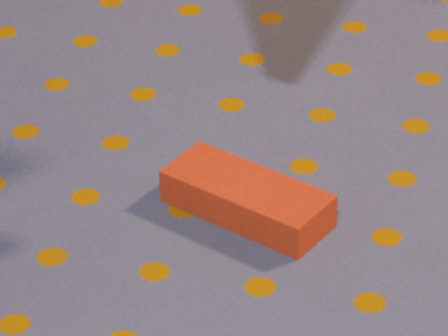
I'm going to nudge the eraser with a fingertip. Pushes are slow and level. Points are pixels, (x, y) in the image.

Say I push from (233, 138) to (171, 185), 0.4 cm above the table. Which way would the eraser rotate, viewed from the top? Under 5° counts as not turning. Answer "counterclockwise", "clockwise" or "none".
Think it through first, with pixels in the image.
In the image, it goes mostly left.
The center of mass is at (247, 198). Projected to the push's height, it's at (247, 203).
The push's line passes above the center of mass.
Pushing left, above the center of mass, turns it counterclockwise.
Answer: counterclockwise
